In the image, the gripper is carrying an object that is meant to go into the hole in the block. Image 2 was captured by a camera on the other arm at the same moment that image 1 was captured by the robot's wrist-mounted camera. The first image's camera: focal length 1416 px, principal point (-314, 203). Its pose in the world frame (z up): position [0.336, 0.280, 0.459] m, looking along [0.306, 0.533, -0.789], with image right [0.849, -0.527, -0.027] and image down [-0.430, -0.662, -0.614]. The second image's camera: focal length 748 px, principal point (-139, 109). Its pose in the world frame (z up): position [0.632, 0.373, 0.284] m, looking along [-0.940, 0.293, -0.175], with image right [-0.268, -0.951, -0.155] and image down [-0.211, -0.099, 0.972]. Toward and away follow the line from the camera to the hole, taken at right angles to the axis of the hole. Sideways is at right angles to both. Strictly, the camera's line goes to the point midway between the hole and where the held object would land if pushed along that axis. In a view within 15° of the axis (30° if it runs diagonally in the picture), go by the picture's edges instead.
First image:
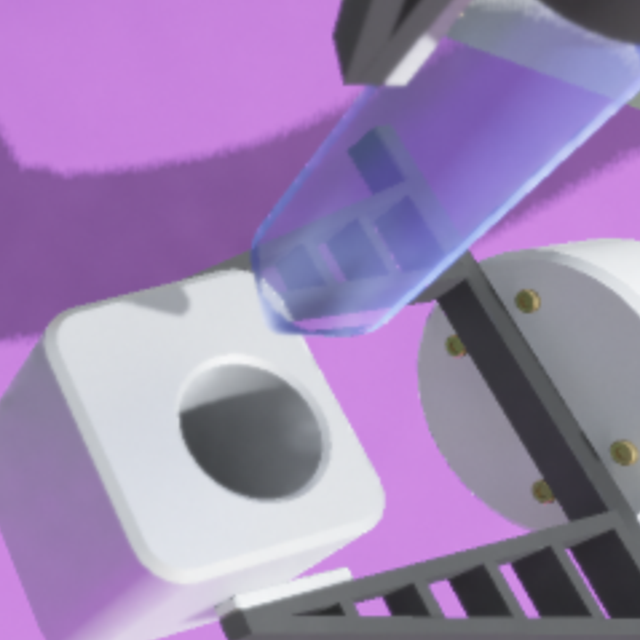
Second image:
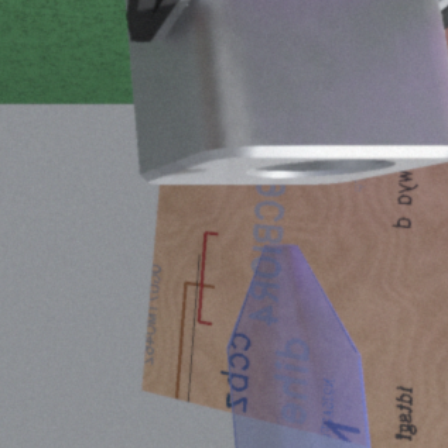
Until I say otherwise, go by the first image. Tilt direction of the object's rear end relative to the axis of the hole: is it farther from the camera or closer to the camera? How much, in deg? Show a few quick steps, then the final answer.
If it were straight, the object would be seen about 36° from end-on
It's seen about 31° from end-on
Its rear end leans 36 - 31 = 5° closer to the camera, so its tip points farther from the camera
Answer: 5° closer
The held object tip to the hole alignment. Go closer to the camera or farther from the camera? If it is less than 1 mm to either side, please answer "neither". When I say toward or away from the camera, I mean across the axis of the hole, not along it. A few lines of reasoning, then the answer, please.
The first image: tip at (280, 319), hole at (252, 427)
The second image: tip at (280, 245), hole at (318, 169)
Let g be the gap along the axis, d the offset away from the first image's camera, and s the offset downward in the first image
s ≈ -8.7 mm
In the first image it looks 14.7 mm out along the axis: 0.53 g + 0.84 d + 0.03 s = 14.7
In the second image it looks 13.8 mm out along the axis: 0.99 g - 0.12 d + 0.02 s = 13.8
Solving: g = 15.1 mm, d = 8.3 mm
Answer: Closer
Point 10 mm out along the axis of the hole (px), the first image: (279, 403)
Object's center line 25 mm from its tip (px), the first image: (342, 250)
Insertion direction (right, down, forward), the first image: [-0.06, 0.50, 0.86]
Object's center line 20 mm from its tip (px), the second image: (291, 355)
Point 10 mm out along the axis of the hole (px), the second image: (325, 219)
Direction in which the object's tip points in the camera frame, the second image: [-0.02, -0.99, 0.13]
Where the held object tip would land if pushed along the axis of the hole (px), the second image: (271, 166)
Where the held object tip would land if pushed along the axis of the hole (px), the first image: (241, 358)
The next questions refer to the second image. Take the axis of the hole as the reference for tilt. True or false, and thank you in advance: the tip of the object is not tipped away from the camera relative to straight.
True
